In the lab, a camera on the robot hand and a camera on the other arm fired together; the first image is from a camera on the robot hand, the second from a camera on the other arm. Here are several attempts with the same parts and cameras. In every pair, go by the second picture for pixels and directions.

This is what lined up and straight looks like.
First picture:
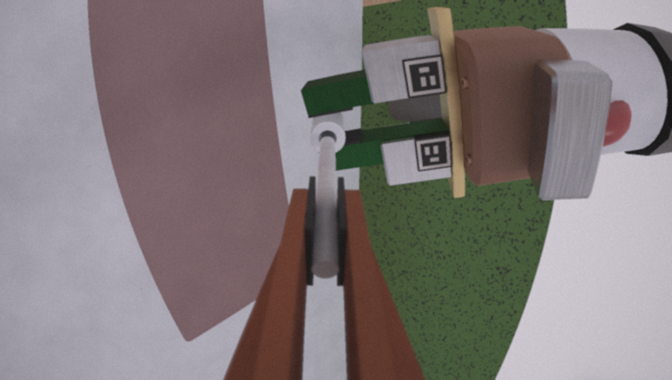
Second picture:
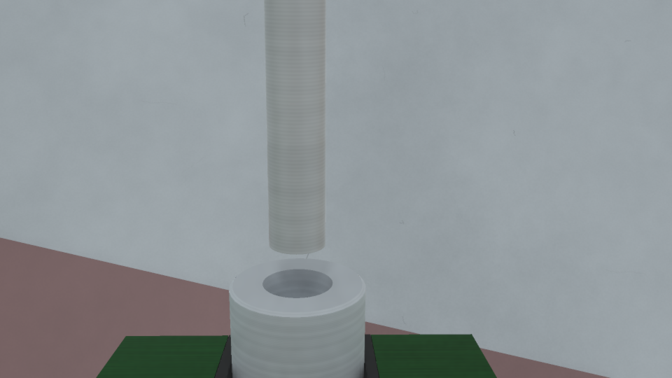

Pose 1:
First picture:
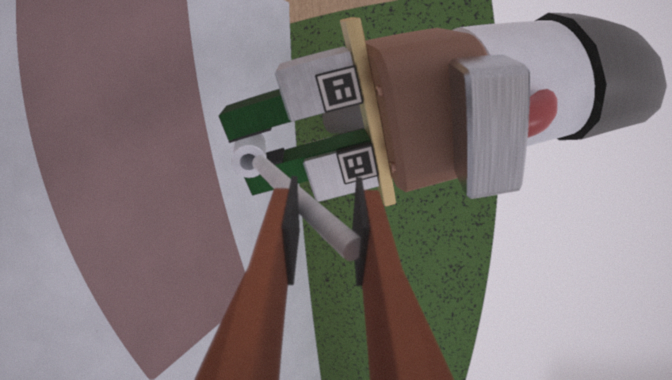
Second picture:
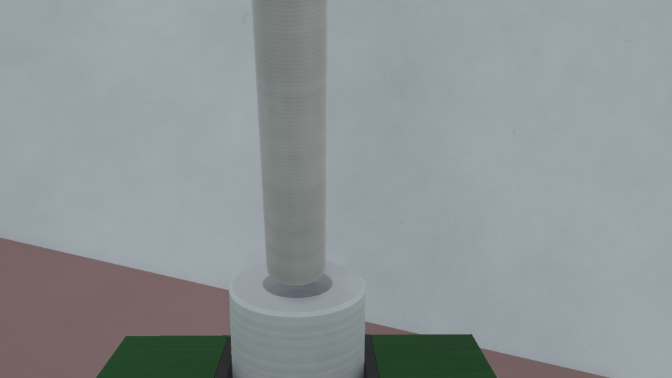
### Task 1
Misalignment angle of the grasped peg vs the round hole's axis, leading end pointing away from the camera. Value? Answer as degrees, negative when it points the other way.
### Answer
+19
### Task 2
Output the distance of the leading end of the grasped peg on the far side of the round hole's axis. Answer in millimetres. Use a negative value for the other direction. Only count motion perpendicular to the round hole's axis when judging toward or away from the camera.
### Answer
-5
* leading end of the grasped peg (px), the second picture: [296, 265]
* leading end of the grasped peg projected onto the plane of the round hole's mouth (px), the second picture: [296, 302]
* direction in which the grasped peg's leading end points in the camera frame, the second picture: [-0.01, 0.81, 0.58]

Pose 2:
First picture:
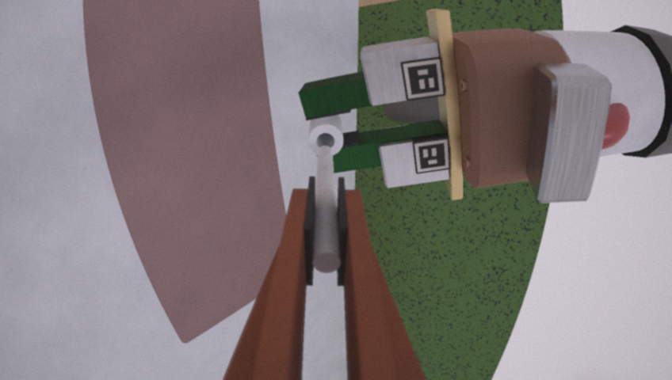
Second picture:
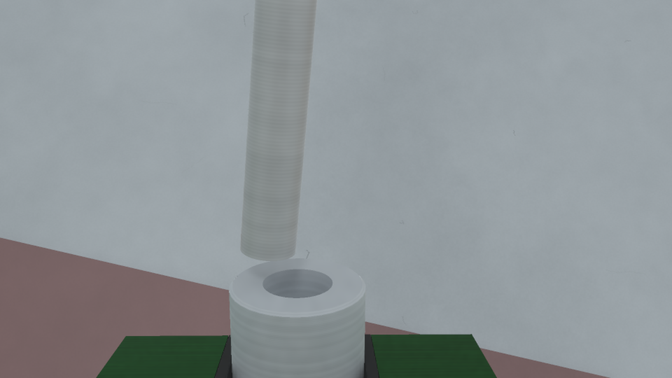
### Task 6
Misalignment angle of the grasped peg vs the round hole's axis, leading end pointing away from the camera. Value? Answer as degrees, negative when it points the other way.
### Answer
+2
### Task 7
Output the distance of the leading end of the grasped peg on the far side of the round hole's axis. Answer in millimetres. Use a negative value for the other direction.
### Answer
+1
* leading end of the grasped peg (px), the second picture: [268, 249]
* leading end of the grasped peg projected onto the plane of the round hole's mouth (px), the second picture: [268, 279]
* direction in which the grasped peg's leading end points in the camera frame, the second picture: [-0.10, 0.94, 0.31]

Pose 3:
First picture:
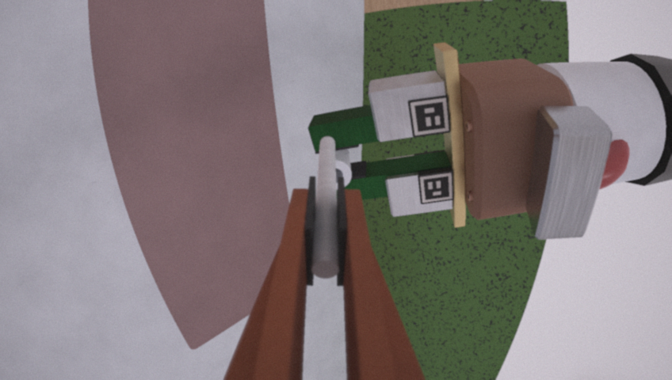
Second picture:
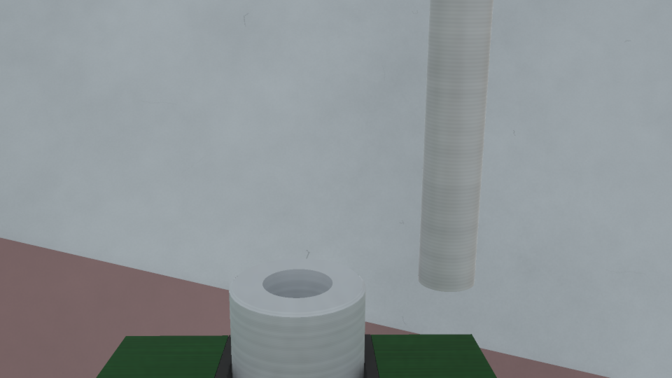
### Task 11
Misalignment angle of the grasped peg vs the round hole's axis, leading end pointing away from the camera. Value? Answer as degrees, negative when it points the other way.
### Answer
0
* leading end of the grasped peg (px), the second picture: [446, 280]
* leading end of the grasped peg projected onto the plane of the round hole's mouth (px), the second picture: [445, 286]
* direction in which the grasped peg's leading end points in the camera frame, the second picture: [-0.01, 0.96, 0.29]
